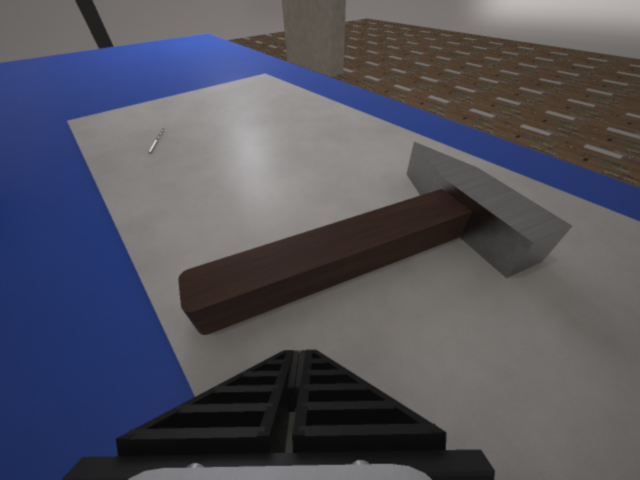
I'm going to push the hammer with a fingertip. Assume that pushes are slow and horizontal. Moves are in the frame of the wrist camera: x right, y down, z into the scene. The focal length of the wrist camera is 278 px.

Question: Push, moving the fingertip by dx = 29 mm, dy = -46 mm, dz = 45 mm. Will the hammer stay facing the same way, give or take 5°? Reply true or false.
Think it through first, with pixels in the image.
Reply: The push goes from [300, 360] to [355, 247].
In the image, it goes mostly up.
The center of mass is at [463, 209]. Projected to the push's height, it's at [459, 219].
The push's line passes left of the center of mass.
Pushing up, left of the center of mass, turns it clockwise.
Answer: false

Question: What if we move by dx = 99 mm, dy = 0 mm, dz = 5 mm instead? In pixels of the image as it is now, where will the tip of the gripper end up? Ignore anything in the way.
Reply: [526, 354]

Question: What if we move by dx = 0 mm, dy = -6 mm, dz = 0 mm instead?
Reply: [300, 345]

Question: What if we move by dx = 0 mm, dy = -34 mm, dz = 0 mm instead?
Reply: [300, 279]

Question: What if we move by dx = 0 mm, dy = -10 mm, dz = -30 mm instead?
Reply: [293, 371]
